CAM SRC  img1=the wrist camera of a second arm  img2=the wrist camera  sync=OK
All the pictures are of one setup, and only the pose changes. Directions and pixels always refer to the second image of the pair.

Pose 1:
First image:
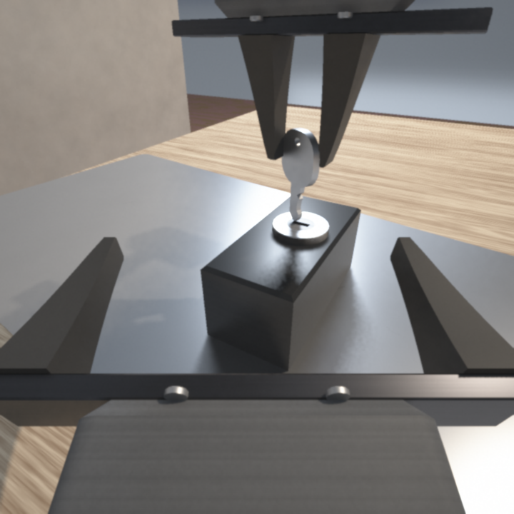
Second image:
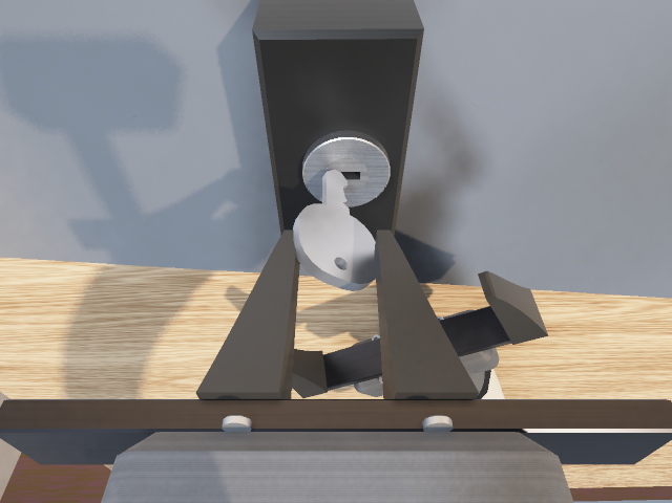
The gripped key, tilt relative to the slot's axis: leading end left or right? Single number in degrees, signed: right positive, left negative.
0
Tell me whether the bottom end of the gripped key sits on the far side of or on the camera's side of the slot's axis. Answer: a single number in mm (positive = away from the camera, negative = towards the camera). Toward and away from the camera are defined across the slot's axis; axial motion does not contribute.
-2
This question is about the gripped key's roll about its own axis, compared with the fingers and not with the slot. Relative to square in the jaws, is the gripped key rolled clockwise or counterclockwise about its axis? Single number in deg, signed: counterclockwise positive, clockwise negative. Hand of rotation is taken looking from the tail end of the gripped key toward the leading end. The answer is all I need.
-31
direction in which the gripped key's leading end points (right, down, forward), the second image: [-0.01, -0.75, 0.66]

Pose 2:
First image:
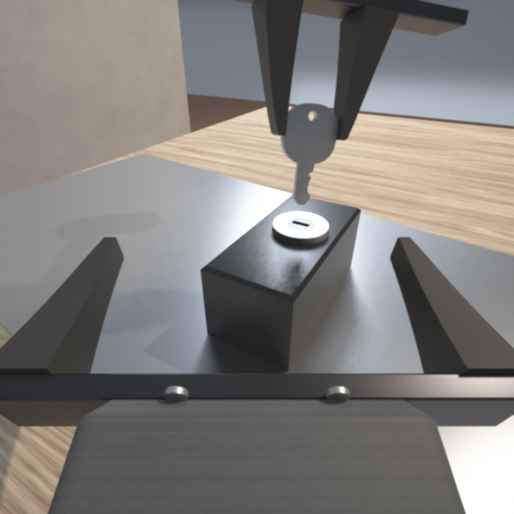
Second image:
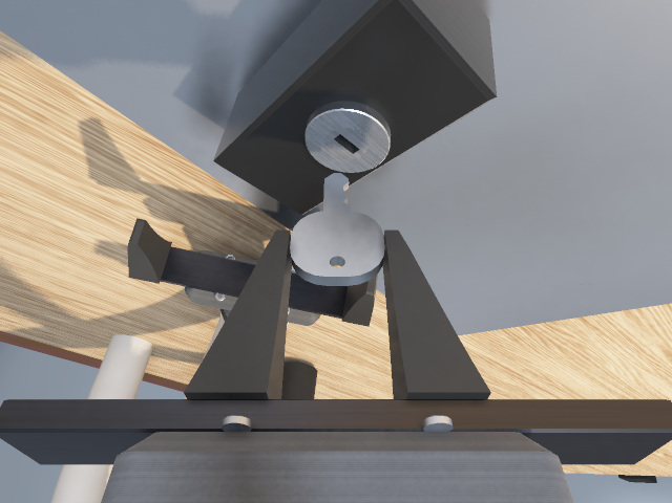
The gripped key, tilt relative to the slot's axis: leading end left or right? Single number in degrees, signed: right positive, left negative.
-6
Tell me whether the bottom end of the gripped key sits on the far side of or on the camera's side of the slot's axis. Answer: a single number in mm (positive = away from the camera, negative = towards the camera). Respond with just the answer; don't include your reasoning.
3
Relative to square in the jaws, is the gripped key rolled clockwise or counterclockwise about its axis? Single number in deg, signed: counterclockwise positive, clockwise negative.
0
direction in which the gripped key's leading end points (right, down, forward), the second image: [0.00, -0.73, 0.69]

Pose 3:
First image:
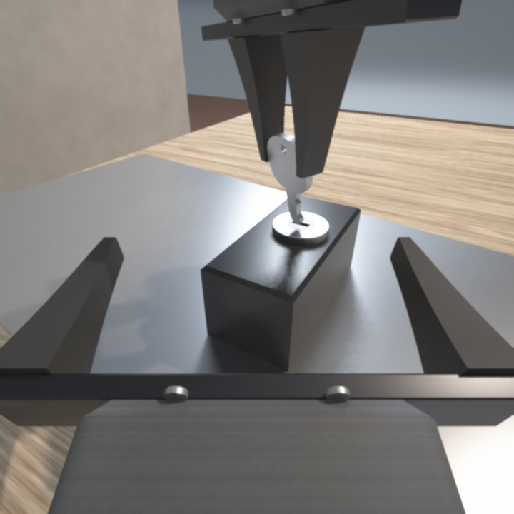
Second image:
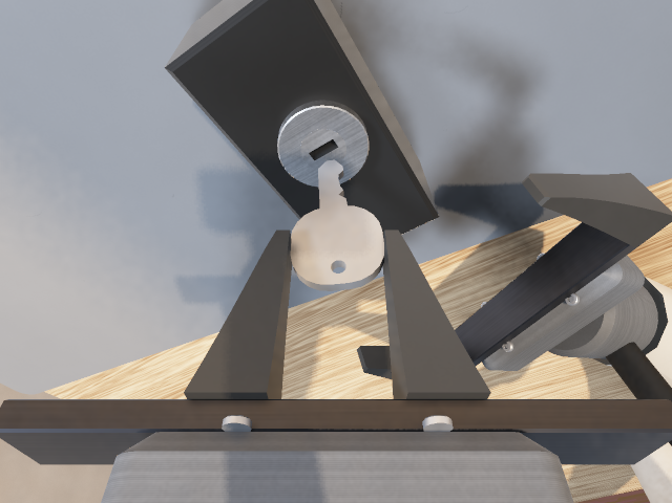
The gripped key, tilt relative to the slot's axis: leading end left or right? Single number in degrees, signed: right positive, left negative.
0
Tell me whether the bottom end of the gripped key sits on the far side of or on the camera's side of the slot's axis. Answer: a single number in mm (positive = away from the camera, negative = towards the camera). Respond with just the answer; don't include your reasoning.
3
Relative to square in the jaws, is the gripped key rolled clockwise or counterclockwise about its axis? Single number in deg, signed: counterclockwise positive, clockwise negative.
5
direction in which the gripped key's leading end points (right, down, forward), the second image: [-0.06, -0.84, 0.54]

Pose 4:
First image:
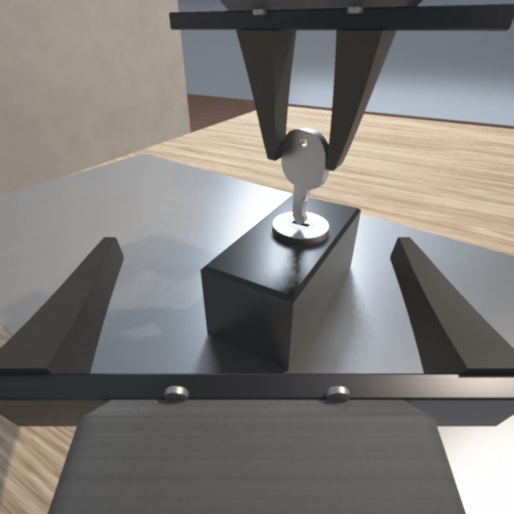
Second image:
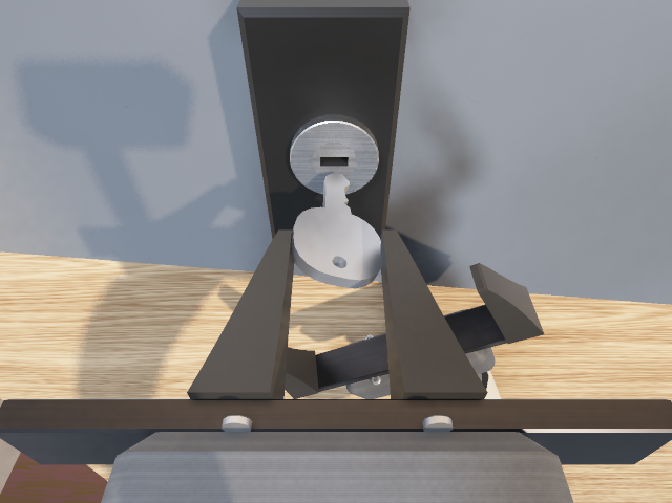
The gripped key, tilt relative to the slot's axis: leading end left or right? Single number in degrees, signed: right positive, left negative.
0
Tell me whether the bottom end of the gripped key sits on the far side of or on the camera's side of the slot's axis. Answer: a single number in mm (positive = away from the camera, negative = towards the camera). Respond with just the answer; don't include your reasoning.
4
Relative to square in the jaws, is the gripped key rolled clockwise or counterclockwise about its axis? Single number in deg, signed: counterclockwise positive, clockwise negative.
-19
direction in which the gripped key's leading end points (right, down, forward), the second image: [0.00, -0.73, 0.69]

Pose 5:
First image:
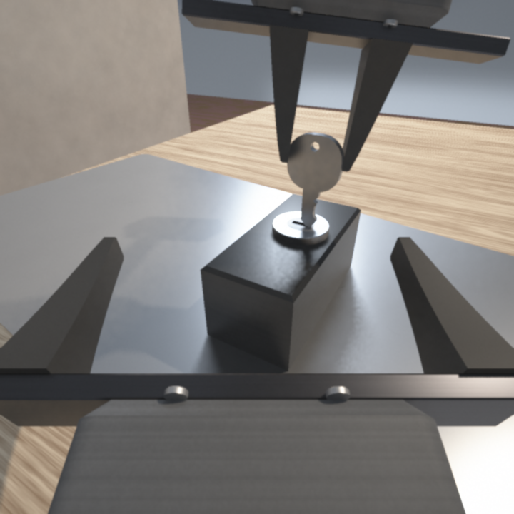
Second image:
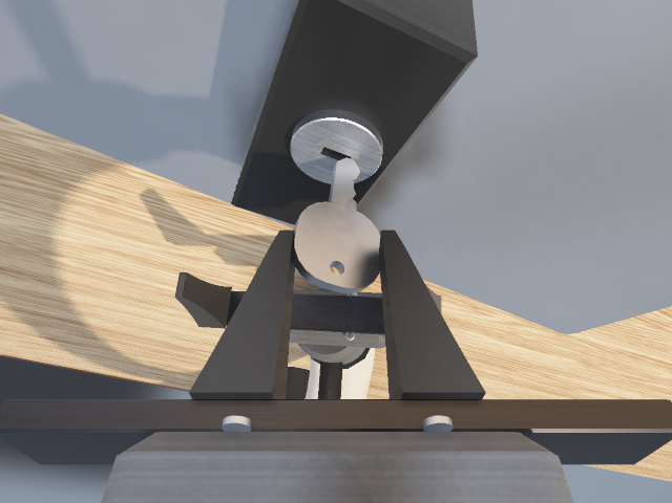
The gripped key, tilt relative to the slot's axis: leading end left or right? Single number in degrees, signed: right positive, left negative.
0
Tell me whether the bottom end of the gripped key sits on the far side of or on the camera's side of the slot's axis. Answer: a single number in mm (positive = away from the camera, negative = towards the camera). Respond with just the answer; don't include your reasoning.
1
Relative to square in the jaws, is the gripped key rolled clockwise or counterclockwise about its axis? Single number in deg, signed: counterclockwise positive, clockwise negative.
-22
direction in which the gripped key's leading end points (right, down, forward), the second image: [0.11, -0.85, 0.51]
